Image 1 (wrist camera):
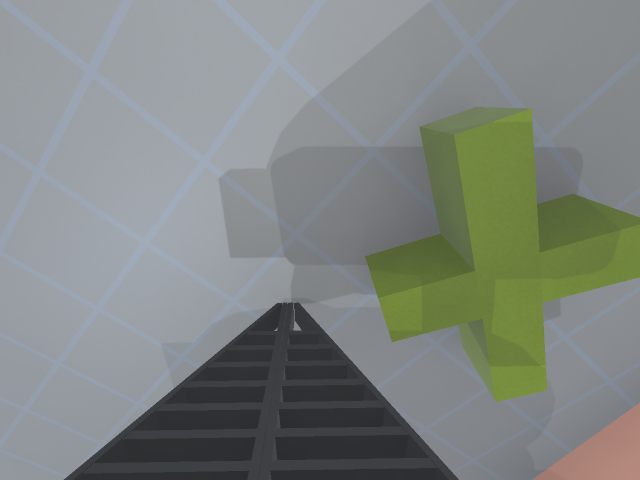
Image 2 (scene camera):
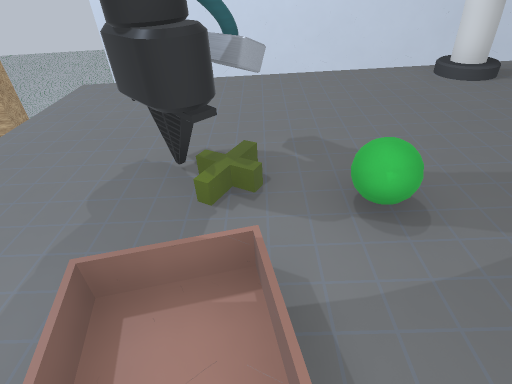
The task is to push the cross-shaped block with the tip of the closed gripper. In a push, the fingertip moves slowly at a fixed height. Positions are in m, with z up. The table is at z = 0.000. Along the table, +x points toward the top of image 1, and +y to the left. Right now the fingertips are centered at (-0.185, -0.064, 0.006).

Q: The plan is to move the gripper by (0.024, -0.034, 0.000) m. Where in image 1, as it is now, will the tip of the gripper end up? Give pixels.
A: (407, 240)

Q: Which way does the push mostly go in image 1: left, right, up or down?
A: right

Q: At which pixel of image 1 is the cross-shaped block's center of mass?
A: (486, 264)

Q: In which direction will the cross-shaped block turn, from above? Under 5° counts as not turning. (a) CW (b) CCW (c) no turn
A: a

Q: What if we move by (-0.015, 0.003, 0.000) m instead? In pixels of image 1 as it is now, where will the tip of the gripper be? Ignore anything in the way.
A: (279, 349)

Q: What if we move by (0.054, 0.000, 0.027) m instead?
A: (259, 137)
